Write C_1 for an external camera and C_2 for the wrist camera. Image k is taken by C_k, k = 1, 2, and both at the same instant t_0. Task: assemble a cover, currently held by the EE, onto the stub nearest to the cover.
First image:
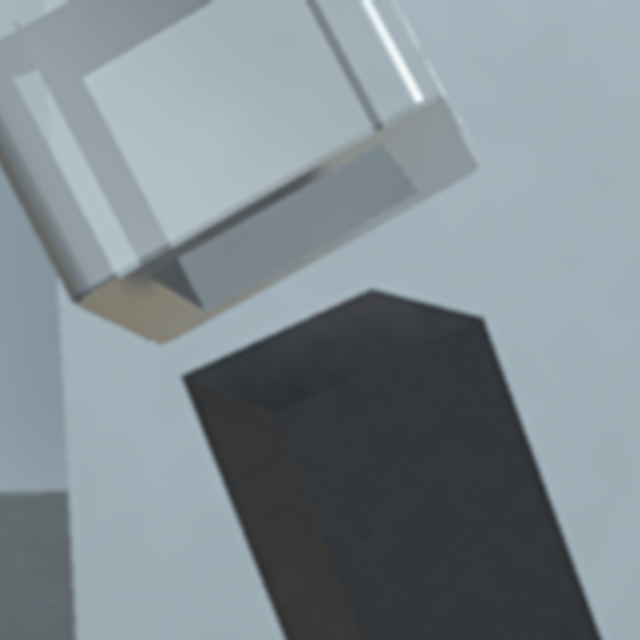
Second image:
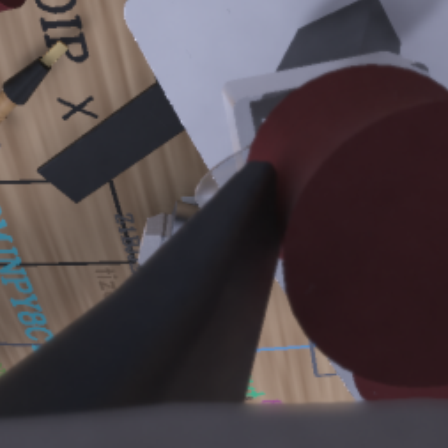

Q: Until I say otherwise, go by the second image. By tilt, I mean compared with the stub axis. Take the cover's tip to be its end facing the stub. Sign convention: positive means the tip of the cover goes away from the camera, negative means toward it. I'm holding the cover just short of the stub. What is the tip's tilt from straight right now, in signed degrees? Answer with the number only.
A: 16
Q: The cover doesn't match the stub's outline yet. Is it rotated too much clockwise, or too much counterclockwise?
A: It's rotated too much clockwise.
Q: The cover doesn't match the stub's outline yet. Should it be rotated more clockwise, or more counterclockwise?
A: It should be rotated more counterclockwise.
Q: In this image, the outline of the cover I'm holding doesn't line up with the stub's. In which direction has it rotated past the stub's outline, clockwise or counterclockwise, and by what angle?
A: Clockwise, 18°.
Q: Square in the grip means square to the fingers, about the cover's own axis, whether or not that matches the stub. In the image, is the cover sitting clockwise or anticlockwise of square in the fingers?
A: anticlockwise
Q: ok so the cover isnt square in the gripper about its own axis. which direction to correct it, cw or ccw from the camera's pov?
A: cw
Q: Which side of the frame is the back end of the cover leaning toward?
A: Right
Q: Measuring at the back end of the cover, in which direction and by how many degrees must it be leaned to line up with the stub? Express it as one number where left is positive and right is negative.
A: +14°
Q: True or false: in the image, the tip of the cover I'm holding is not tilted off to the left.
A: False
